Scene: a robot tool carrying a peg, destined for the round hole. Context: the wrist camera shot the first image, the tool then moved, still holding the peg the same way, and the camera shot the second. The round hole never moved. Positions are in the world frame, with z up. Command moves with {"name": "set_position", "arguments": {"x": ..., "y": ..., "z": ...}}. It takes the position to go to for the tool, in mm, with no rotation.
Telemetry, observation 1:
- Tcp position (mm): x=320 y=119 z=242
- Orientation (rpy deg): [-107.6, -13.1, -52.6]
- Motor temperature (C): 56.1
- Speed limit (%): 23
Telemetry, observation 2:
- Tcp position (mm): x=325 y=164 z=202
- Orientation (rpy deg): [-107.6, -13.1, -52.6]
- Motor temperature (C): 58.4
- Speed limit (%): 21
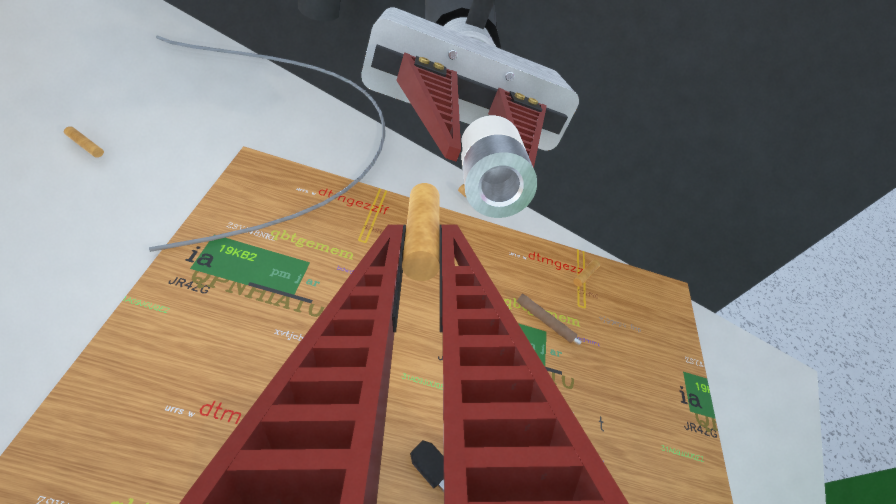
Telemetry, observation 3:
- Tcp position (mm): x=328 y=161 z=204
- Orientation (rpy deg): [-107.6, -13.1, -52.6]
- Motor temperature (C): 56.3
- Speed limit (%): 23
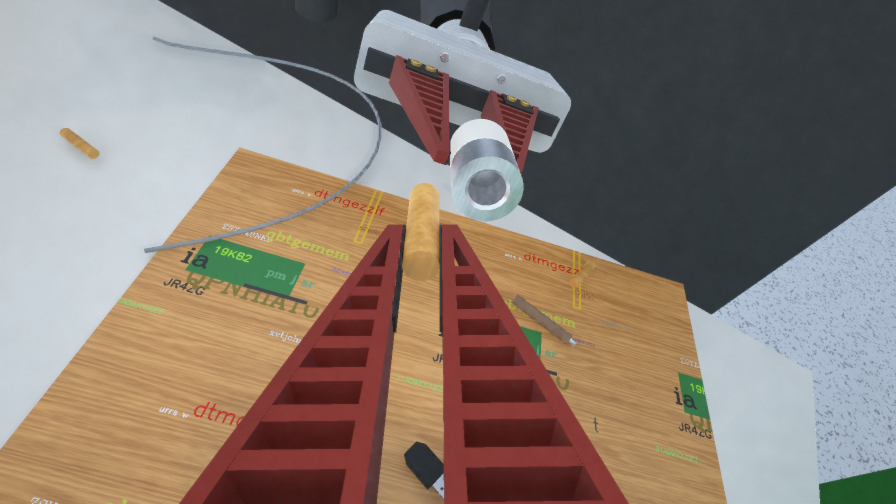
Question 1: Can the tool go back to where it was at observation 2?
{"name": "set_position", "arguments": {"x": 325, "y": 164, "z": 202}}

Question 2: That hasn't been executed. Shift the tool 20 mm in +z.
{"name": "set_position", "arguments": {"x": 328, "y": 161, "z": 224}}
